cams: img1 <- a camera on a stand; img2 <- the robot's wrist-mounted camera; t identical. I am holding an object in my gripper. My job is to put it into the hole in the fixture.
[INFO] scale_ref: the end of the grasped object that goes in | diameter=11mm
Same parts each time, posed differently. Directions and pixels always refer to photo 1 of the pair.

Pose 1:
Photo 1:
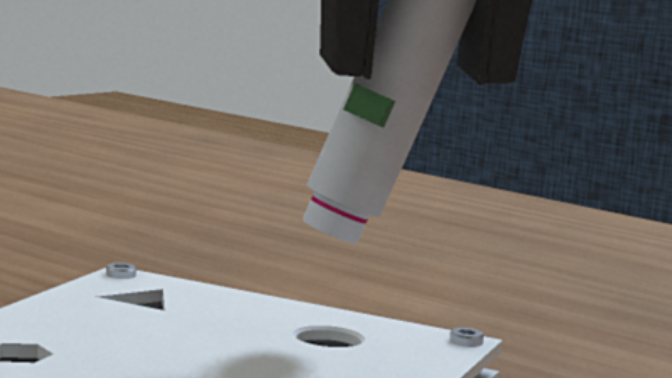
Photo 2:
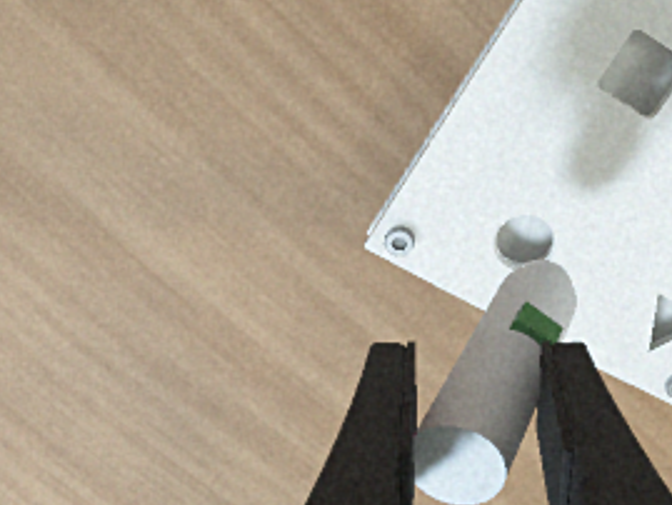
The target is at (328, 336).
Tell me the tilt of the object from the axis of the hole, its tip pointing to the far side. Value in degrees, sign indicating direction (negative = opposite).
-6.4
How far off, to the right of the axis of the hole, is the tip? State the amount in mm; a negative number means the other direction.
-1.5
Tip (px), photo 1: (329, 231)
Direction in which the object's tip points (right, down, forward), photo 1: [-0.40, 0.91, 0.11]
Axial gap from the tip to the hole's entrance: 20.5 mm

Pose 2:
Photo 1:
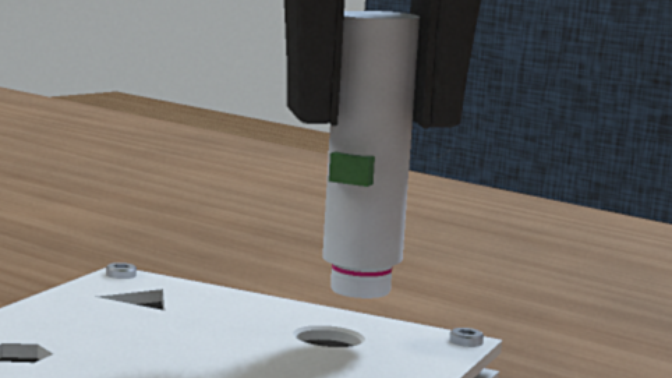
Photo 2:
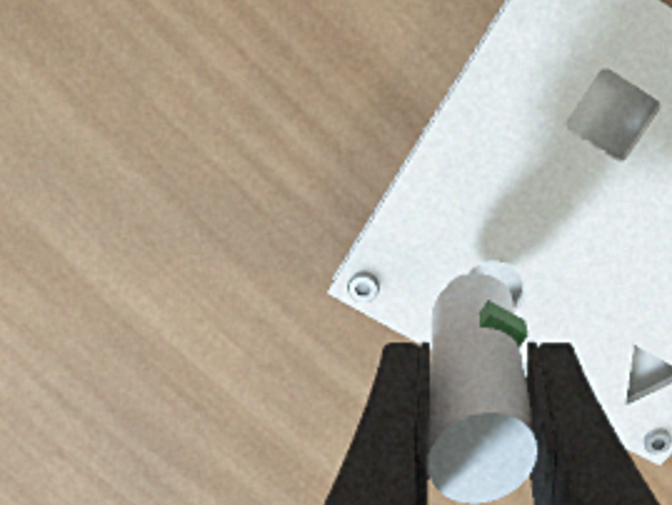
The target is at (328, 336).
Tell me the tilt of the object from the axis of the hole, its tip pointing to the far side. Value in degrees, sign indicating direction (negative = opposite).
0.3
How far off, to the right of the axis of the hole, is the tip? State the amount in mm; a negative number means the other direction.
5.1
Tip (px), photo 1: (360, 290)
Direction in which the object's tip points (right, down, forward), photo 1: [-0.05, 0.97, 0.22]
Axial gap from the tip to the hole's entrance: 10.0 mm

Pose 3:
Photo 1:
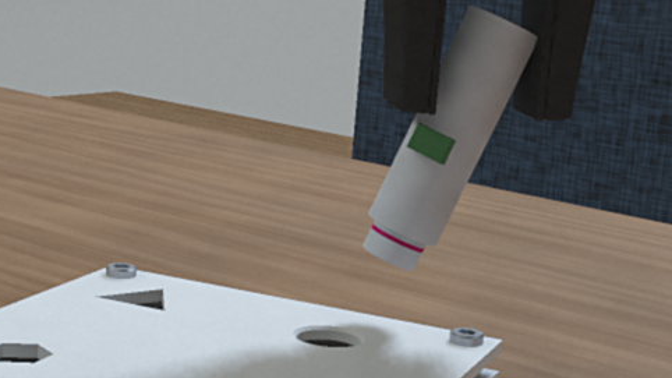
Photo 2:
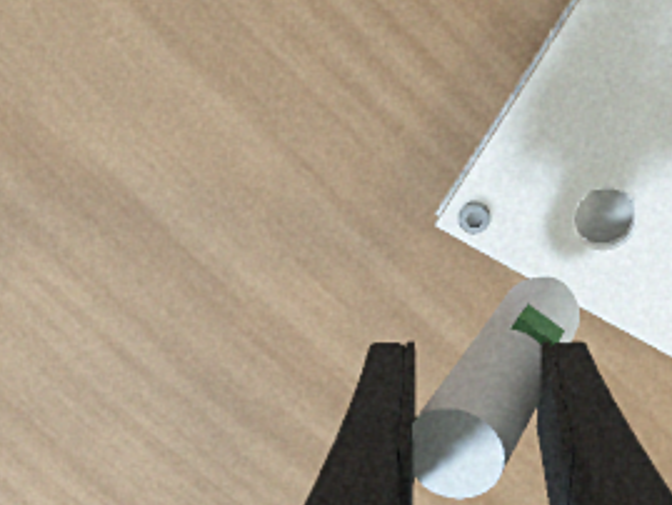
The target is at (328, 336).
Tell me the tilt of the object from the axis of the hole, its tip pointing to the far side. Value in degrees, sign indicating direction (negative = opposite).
-5.6
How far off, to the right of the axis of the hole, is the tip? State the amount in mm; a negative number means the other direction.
9.8
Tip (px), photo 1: (387, 258)
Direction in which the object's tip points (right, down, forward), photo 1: [-0.43, 0.89, 0.14]
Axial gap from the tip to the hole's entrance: 12.4 mm

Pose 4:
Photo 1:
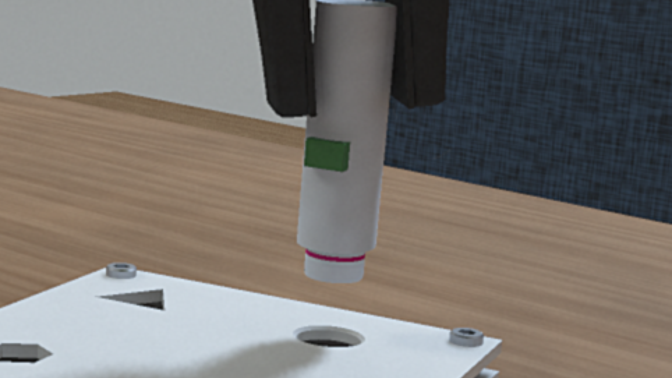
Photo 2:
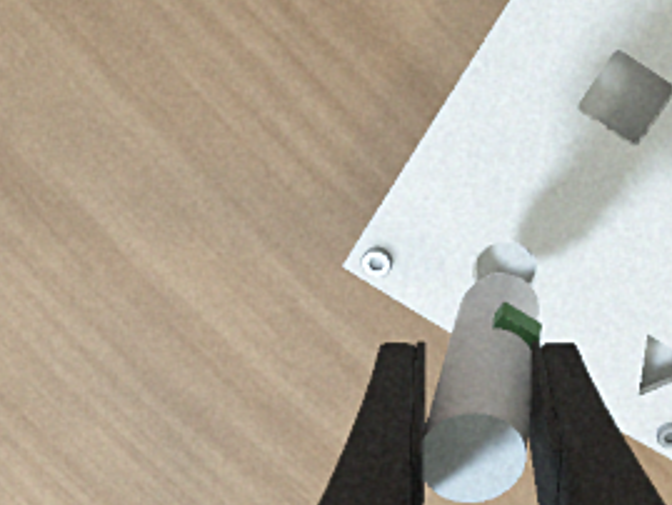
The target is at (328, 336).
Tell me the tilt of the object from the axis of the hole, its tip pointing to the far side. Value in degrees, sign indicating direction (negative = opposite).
-0.1
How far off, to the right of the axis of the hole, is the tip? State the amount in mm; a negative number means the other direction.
-0.1
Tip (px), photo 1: (333, 275)
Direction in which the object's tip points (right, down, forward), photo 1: [-0.07, 0.97, 0.21]
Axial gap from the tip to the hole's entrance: 11.6 mm

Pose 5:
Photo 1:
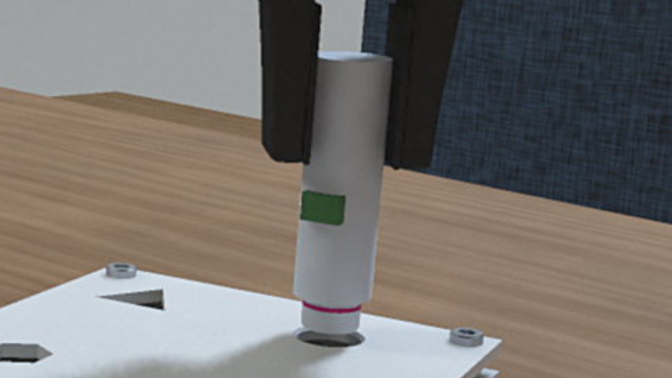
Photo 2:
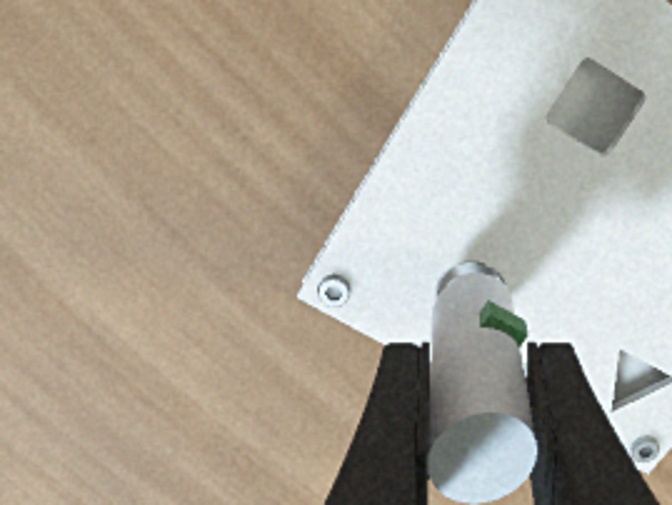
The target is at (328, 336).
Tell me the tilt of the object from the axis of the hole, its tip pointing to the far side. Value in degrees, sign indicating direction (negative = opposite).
0.0
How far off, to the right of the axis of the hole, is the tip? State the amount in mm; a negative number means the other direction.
0.0
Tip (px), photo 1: (329, 325)
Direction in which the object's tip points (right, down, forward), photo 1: [-0.07, 0.97, 0.22]
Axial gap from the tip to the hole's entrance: 2.0 mm
